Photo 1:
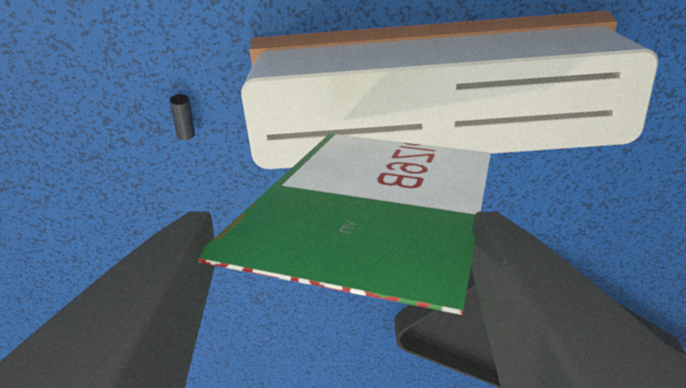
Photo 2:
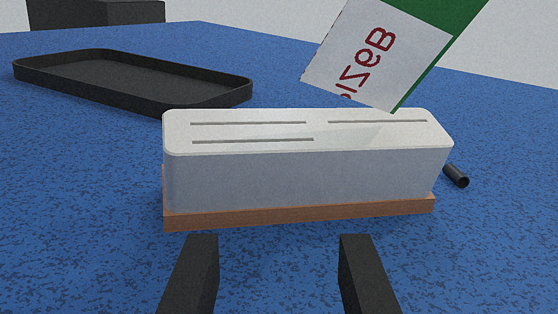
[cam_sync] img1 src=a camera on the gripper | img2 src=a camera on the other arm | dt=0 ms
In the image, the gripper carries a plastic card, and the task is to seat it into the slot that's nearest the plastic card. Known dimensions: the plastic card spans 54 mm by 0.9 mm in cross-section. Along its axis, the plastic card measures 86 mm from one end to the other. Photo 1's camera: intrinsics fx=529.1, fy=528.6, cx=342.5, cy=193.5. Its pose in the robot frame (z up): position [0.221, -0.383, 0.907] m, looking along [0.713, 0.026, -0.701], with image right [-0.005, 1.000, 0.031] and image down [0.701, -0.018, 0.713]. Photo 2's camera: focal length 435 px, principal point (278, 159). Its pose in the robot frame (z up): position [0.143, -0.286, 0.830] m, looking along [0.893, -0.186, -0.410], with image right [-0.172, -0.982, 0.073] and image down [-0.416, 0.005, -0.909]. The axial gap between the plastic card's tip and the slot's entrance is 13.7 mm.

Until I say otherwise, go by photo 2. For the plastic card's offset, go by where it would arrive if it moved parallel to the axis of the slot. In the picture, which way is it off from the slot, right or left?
left
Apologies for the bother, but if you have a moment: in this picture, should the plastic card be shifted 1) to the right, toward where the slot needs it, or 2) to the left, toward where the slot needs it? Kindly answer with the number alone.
1
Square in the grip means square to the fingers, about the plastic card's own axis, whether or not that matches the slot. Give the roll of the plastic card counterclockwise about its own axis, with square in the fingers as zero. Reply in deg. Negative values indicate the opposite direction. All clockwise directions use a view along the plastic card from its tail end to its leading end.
-1
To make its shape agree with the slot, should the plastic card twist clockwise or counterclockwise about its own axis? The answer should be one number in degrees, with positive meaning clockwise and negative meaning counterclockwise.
-4
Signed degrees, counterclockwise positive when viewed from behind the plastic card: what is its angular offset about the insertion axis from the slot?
-4
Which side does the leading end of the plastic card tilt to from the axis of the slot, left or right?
left
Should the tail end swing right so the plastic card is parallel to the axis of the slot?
no
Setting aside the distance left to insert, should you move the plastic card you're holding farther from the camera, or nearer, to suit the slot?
Farther
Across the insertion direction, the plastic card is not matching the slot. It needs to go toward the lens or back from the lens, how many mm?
Back from the lens, 10.4 mm.
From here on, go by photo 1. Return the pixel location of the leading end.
(406, 143)
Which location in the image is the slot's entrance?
(344, 132)
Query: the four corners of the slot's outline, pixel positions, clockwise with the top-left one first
(267, 135), (422, 123), (422, 129), (268, 140)
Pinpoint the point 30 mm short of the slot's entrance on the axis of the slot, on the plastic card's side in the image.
(346, 171)
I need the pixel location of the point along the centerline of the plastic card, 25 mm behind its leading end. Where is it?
(389, 170)
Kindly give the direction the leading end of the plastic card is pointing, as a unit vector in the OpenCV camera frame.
[0.30, -0.39, 0.87]
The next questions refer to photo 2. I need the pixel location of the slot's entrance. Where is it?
(378, 120)
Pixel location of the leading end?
(348, 98)
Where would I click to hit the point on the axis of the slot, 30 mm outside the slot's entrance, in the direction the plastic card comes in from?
(397, 68)
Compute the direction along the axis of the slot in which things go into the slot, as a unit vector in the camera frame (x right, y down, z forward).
[-0.14, 0.76, 0.63]
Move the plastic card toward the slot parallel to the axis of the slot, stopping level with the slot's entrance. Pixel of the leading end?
(341, 121)
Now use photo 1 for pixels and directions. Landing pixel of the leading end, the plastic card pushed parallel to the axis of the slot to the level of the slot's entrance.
(402, 127)
